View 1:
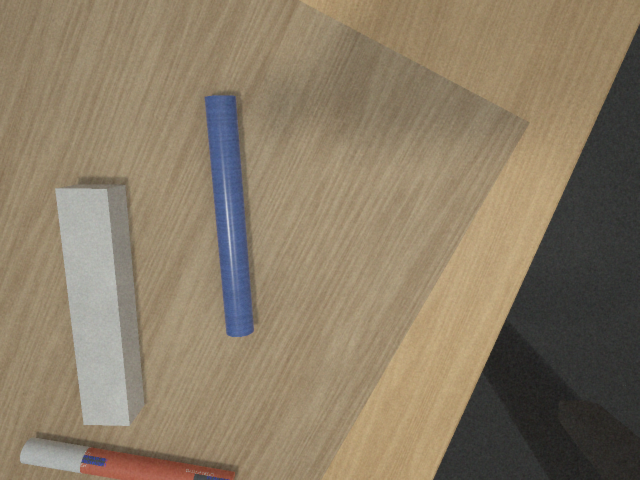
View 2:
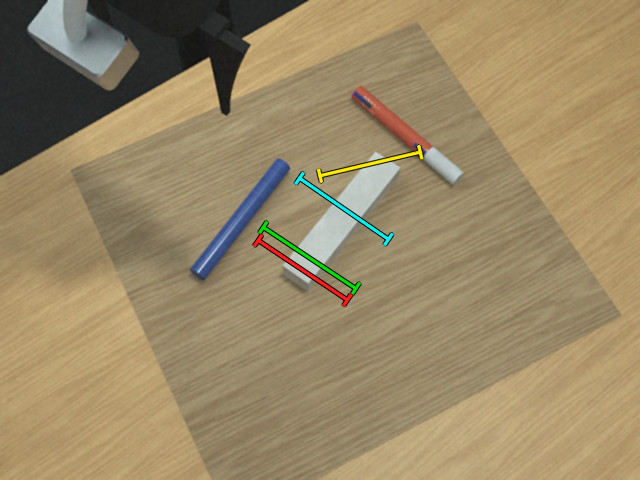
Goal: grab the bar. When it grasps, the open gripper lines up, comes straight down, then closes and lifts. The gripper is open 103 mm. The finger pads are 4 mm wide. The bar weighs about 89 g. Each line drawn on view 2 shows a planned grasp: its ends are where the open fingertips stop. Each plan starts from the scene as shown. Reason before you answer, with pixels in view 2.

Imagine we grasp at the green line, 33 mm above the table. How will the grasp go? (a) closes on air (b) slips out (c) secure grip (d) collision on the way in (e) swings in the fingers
Open fingertips: [263, 227] and [355, 288]
Way in: clear.
Between the pads: nothing. They close 10 mm short of it.
Answer: a

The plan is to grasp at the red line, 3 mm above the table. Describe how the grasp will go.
Open fingertips: [258, 240] and [347, 299]
Way in: clear.
The fingers overlap it by 19 mm from their tips.
Width at the pads: 29 mm
Once gripped, the pads press on it head-on.
Weight: about 89 g
Center of mass: [342, 220], 61 mm horizontally from the middle of where it's gripped
The pads can hold that.
Answer: It's held firmly, and lifts cleanly.
